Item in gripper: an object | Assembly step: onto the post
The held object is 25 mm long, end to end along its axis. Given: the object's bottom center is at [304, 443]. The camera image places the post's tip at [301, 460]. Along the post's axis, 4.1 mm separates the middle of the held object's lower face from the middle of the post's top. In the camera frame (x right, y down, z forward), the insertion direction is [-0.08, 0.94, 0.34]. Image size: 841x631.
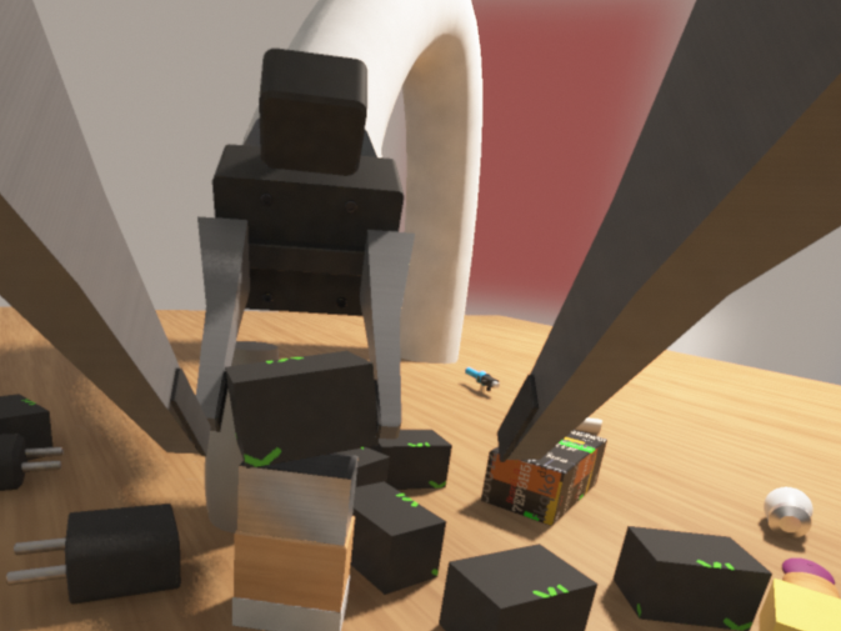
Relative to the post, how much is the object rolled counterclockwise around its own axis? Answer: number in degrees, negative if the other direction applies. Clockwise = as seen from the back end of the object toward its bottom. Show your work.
Across its bottom, its midline runs from [241, 455] to [365, 433]
Matched to the post, that would run from [243, 446] to [368, 441]
So it's rolled about 23° counterclockwise
=> 23

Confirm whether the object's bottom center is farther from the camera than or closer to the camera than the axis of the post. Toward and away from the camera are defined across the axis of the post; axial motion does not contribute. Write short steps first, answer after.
Bottom at [304, 443], post at [301, 460]
Gap along the axis ≈ 4.1 mm
Pushed straight on, it lands at [304, 455]
Its miss has a component of 5.1 px farther from the camera
Scale that way ≈ 1.15 px/mm
Offset = 5.1 / 1.15 = 4.4 mm
=> farther

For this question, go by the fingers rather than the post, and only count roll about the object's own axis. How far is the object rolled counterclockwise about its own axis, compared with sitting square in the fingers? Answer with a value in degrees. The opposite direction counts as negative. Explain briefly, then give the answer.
Across its bottom, its midline runs from [241, 455] to [365, 433]
Square in the fingers, that would run from [241, 450] to [368, 437]
So it's rolled about 13° counterclockwise
=> 13

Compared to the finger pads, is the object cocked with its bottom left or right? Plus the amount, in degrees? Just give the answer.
right, 9 degrees

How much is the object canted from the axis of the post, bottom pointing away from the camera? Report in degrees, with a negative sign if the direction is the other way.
-1

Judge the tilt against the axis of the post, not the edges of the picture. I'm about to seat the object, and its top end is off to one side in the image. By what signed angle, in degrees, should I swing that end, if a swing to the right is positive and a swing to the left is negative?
10°

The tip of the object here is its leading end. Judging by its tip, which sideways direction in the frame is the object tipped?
Right

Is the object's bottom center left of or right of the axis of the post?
right

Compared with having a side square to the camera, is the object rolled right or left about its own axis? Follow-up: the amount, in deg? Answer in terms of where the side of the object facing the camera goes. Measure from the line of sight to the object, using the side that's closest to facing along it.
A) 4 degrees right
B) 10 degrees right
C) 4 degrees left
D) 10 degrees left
B

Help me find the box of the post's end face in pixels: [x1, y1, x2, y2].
[238, 443, 358, 479]

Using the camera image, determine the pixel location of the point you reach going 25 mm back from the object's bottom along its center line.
[295, 366]

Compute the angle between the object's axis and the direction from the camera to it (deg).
72 degrees

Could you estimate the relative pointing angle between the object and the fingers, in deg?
63 degrees

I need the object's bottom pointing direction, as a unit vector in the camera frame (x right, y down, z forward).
[0.08, 0.94, 0.33]

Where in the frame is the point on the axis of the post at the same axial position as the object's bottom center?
[301, 448]

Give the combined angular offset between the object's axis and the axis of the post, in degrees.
10 degrees
